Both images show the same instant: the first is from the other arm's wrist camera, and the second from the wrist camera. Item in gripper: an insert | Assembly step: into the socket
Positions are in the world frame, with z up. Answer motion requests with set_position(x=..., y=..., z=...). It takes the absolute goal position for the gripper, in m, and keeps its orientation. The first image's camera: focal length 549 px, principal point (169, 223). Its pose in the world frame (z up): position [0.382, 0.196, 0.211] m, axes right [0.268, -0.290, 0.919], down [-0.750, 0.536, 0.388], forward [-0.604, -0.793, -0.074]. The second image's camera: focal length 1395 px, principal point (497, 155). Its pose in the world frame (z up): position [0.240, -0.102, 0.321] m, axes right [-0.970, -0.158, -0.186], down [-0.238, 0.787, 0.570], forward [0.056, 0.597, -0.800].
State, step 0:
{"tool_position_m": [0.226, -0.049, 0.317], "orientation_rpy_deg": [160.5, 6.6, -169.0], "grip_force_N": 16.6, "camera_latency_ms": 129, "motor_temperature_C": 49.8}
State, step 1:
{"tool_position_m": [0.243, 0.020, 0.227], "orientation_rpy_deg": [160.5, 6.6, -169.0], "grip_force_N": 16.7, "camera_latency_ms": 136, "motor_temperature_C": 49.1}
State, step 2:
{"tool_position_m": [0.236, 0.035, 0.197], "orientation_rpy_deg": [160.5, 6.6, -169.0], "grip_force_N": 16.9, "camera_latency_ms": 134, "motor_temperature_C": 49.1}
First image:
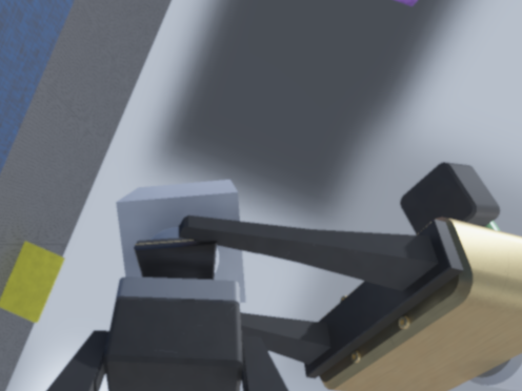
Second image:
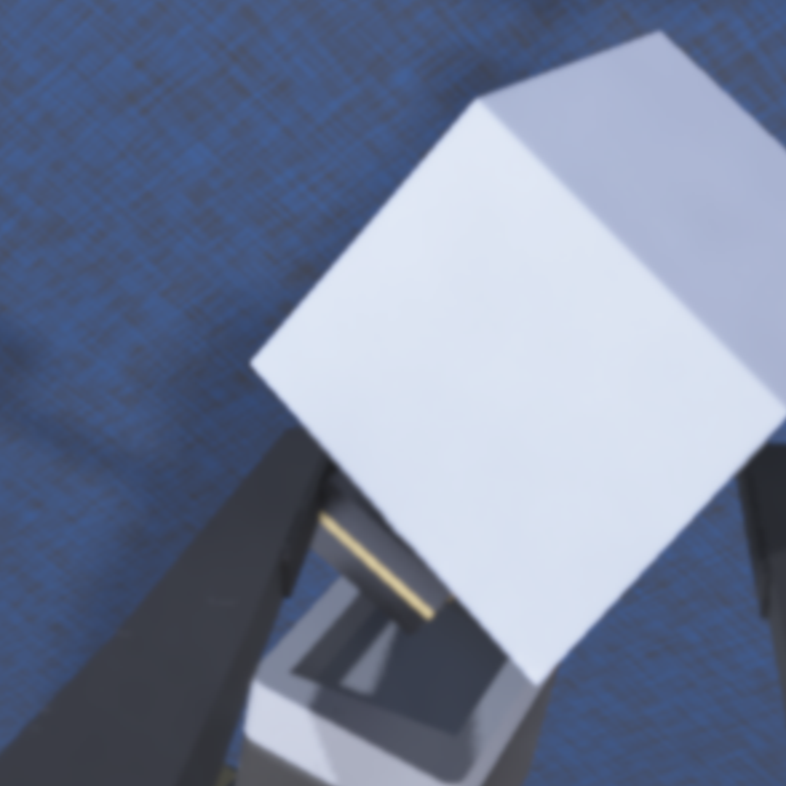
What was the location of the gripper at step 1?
[0.243, 0.020, 0.227]
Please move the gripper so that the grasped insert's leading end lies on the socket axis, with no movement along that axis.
set_position(x=0.231, y=0.034, z=0.200)
